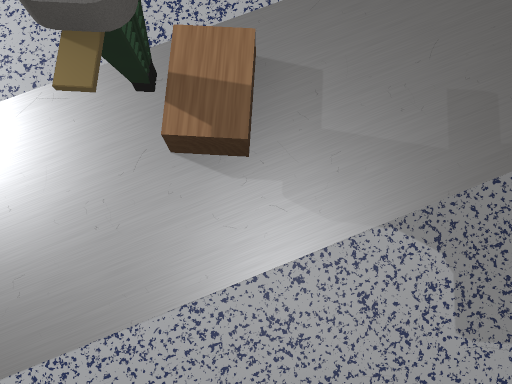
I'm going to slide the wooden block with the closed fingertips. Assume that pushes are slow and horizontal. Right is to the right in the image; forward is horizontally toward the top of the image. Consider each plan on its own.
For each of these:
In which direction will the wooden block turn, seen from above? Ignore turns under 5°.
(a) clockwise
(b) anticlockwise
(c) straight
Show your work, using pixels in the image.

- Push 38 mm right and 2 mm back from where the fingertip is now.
Center of mass: (212, 92)
Path: (146, 81) to (195, 84)
Looking along the push, its line passes 1 mm right of the center of mass.
That leaves almost no lever to turn it.
Answer: c

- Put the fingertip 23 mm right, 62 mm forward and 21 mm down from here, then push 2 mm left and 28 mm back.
Center of mass: (212, 92)
Path: (182, 26) to (179, 55)
Looking along the push, its line passes 31 mm right of the center of mass.
Pushing on the right turns it counterclockwise.
Answer: b
